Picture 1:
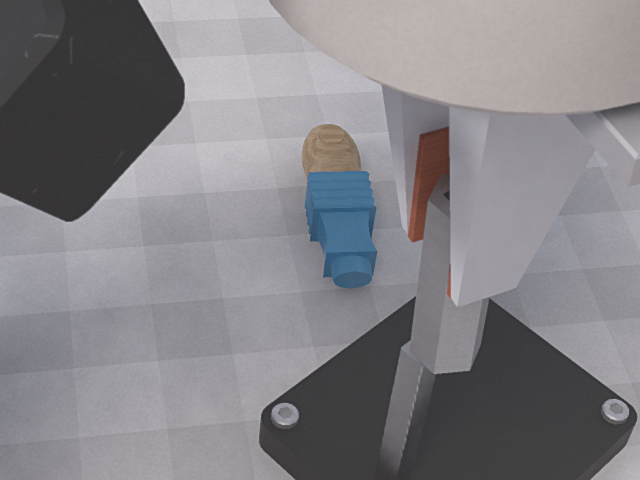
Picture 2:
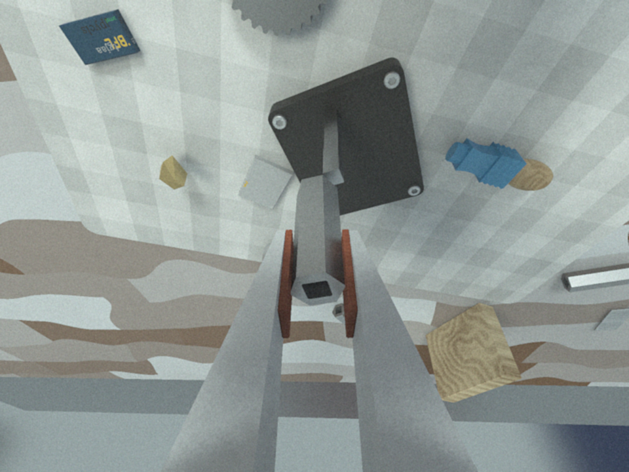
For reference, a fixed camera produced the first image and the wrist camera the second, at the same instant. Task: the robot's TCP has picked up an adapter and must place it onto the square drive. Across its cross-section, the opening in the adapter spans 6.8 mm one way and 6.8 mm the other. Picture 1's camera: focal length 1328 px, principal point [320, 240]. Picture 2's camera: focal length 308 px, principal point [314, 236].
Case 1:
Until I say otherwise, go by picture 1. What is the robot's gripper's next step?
Tilt the adapter's tail end 3.3° right, pivoting on its leading end. Roll it 6.8° counterclockwise, as seen from its tail end. Move the adapter 4.6 mm left and 3.8 mm farther from the camera. Then push it straight on.
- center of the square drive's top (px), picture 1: [421, 349]
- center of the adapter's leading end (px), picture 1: [444, 348]
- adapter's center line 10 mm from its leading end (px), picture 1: [450, 316]
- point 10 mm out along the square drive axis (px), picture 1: [428, 318]
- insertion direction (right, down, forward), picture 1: [-0.09, 0.69, 0.72]
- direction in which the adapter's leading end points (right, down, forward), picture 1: [-0.03, 0.70, 0.71]
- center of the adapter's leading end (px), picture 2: [316, 191]
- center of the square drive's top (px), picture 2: [333, 177]
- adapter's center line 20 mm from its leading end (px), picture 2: [316, 230]
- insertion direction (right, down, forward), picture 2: [0.04, -0.73, 0.69]
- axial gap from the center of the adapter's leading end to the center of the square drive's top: 6.5 mm
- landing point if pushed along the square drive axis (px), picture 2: [317, 180]
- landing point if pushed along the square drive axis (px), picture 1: [440, 368]
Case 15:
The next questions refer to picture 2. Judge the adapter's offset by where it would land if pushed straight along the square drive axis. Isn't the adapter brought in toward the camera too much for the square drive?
No
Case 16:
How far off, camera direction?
1.4 mm too far from the camera.
